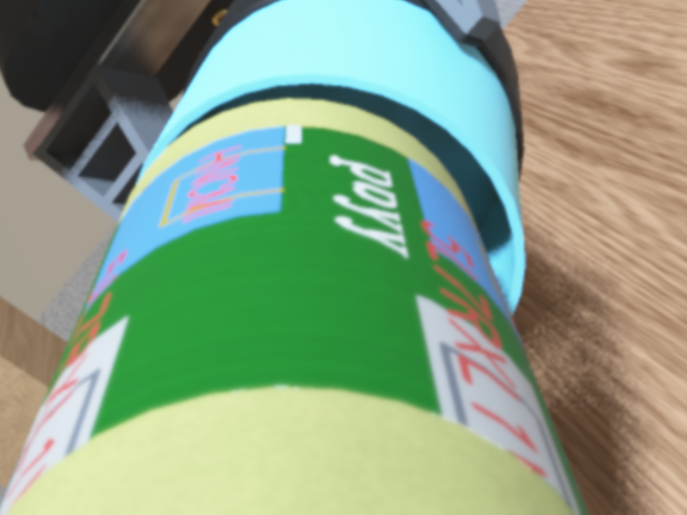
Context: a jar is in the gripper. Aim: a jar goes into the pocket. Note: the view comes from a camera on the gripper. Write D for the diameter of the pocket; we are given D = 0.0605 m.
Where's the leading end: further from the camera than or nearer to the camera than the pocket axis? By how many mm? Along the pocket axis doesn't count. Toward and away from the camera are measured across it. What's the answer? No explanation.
nearer, 1 mm
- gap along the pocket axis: 7 mm
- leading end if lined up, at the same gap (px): (315, 279)

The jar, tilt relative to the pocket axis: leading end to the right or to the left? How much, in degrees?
left, 6°

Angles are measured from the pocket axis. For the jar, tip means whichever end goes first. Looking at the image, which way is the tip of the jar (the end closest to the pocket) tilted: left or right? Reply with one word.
left
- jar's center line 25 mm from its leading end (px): (295, 352)
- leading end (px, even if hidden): (296, 268)
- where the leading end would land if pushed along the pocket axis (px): (302, 246)
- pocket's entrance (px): (321, 256)

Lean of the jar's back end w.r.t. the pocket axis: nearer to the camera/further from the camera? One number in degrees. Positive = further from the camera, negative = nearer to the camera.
-10
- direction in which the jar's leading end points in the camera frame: [0.01, -0.29, 0.96]
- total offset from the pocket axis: 3 mm
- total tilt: 12°
